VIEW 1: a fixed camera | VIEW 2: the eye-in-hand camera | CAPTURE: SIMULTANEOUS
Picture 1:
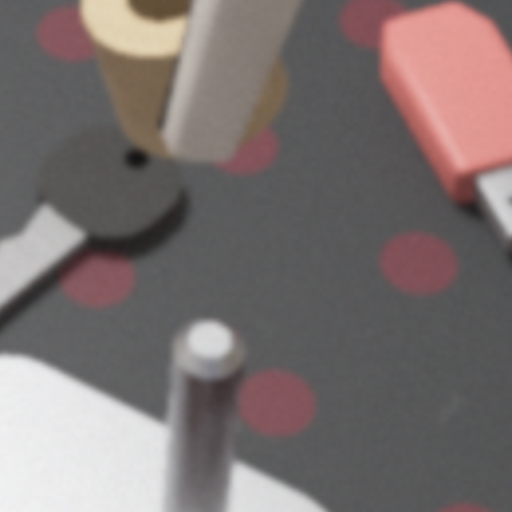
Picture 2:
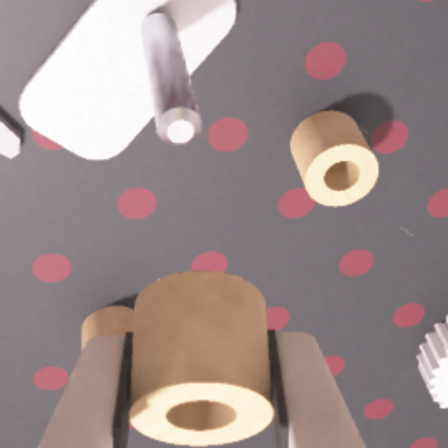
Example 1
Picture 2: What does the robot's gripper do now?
Tilt the gripped part's tail end 9.0° right and 13.1° closer to the camera, pivoting on its leading end. Shift the gripped part 2.6 mm right and 2.5 mm closer to the camera. Then guide it straight on.
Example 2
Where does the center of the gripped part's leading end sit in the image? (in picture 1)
[202, 97]
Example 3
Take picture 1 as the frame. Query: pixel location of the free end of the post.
[210, 340]
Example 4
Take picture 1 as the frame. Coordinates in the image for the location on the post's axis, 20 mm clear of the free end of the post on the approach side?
[218, 242]
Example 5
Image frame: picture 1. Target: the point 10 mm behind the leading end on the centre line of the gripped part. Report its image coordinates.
[183, 37]
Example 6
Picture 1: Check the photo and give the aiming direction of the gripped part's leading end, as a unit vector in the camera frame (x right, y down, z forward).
[0.29, 0.71, 0.64]
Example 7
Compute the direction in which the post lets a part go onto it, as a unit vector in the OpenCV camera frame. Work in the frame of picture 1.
[0.03, 0.67, 0.74]
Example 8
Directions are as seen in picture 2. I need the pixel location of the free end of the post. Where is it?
[180, 131]
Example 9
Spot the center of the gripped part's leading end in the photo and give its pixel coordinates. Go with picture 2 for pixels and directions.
[200, 305]
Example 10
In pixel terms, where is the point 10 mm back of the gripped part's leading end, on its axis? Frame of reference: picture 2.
[200, 365]
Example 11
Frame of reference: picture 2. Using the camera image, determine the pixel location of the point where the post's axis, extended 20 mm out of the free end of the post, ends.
[193, 191]
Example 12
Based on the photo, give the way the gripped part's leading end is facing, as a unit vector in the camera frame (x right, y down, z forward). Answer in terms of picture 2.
[-0.02, -0.73, 0.68]
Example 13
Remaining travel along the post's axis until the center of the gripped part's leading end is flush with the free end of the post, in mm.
45.4 mm
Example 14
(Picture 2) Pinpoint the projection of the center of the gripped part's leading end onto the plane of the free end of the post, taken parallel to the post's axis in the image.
[169, 144]
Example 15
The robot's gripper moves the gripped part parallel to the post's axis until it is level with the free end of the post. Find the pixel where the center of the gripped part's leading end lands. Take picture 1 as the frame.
[184, 328]
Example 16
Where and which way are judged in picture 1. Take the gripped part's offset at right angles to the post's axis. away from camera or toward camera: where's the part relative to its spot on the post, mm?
away from camera, 1.4 mm
